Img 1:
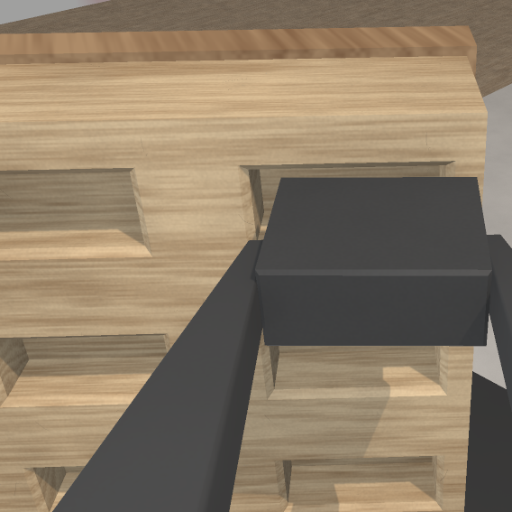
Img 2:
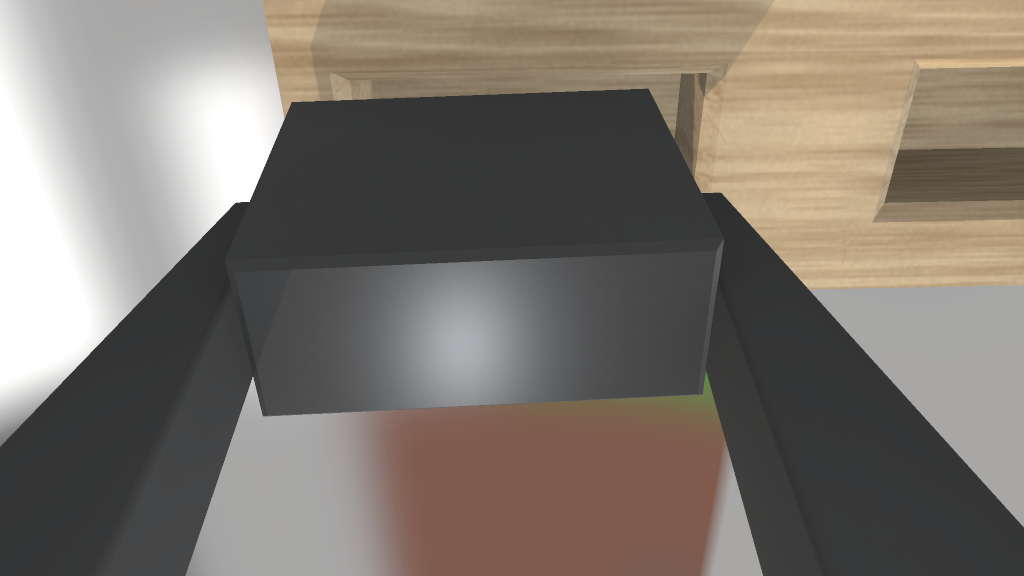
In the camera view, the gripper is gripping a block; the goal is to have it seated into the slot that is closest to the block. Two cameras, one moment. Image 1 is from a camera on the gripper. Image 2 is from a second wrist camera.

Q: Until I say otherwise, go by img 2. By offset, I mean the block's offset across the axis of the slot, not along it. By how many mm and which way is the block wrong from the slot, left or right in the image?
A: 7.2 mm left
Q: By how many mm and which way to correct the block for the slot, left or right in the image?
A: 7.2 mm right
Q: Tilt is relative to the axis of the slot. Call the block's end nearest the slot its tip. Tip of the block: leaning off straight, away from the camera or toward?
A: Away
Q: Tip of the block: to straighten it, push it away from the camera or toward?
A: Toward
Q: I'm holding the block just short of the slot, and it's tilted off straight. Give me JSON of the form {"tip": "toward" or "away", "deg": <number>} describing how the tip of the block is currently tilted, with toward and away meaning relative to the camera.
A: {"tip": "away", "deg": 2}
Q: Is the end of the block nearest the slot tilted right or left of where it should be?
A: left
